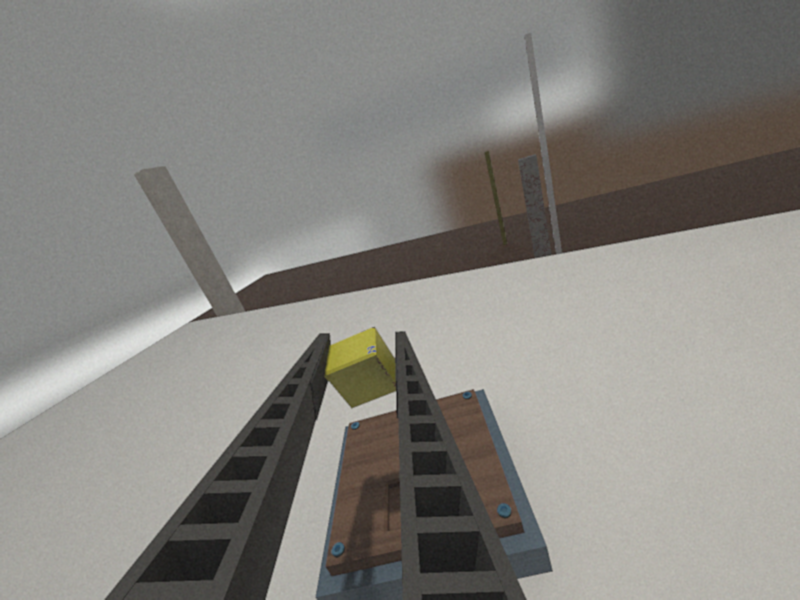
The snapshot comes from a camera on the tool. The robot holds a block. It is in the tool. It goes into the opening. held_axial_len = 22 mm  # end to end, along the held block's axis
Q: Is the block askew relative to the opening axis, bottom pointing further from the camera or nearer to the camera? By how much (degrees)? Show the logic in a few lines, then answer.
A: If it were straight, the block would be seen about 57° from end-on
It's seen about 49° from end-on
Its back end leans 57 - 49 = 8° nearer to the camera, so its bottom points further from the camera
Final answer: further, 8 deg
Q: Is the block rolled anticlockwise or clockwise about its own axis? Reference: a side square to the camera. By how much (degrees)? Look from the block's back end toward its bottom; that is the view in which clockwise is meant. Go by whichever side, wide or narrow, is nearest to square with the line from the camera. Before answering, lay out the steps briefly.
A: Across its bottom, its midline runs from (355, 393) to (397, 376)
Square to the camera, that would run from (356, 399) to (394, 370)
So it's rolled about 24° clockwise
Final answer: clockwise, 24 deg
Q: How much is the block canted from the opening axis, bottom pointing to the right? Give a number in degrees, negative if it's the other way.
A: 10
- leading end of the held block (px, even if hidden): (375, 385)
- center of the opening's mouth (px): (414, 497)
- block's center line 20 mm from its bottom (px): (352, 352)
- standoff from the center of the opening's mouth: 68.3 mm
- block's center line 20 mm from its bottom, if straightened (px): (358, 344)
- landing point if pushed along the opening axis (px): (422, 495)
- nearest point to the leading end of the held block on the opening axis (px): (366, 388)
